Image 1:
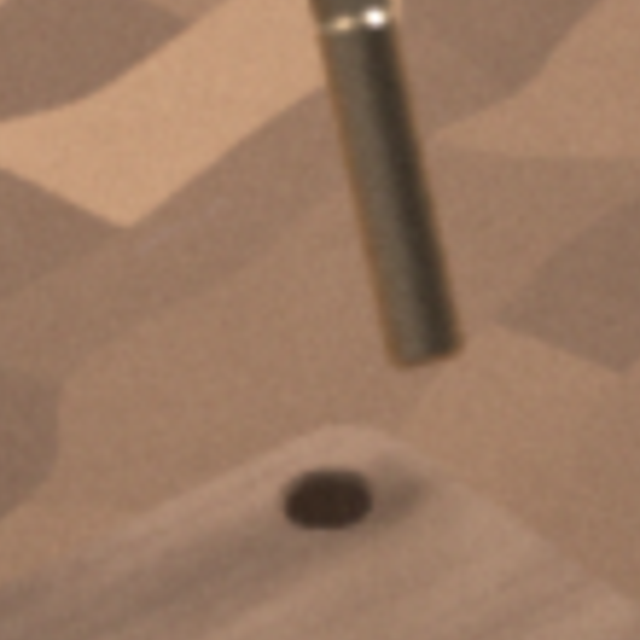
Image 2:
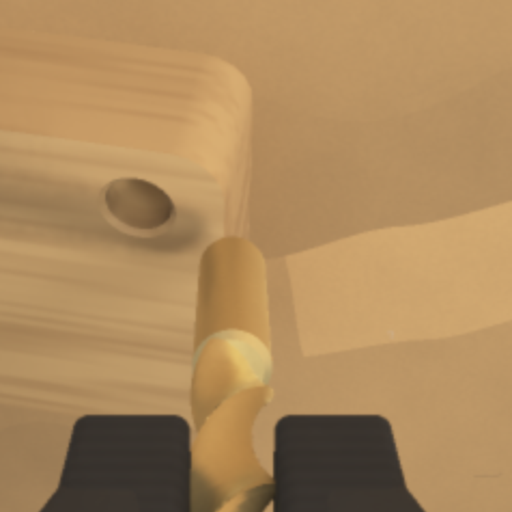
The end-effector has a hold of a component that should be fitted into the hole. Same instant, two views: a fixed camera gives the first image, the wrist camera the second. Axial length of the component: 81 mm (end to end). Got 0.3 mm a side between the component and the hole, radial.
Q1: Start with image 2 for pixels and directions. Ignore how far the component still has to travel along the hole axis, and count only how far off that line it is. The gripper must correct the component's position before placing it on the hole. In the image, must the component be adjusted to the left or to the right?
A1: To the left
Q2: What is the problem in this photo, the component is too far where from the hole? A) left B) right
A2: B
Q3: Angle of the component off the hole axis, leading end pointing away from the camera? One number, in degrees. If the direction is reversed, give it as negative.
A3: 30
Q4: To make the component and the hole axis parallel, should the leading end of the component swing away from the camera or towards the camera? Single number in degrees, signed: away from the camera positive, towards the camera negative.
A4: -30
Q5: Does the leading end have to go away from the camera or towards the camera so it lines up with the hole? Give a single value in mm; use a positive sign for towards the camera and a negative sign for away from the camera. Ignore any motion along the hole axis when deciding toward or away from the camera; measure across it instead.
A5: -5
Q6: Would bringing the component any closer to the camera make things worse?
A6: Yes
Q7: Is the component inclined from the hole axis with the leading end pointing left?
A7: yes
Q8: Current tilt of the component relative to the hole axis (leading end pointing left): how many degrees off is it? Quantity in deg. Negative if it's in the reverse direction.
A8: 3
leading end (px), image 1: (428, 361)
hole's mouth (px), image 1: (327, 498)
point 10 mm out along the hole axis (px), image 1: (321, 419)
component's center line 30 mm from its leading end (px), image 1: (366, 77)
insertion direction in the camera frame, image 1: [0.04, 0.84, 0.54]
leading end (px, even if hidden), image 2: (232, 266)
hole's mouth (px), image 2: (137, 208)
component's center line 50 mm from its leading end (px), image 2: (232, 422)
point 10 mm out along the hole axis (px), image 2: (119, 260)
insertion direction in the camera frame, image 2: [0.19, -0.74, 0.64]
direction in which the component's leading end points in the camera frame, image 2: [0.00, -0.36, 0.93]
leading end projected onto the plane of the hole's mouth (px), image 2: (245, 216)
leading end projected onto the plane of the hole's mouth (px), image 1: (433, 435)
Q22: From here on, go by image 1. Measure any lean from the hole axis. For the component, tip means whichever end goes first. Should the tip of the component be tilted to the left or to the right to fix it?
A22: The tip should be tilted to the left.
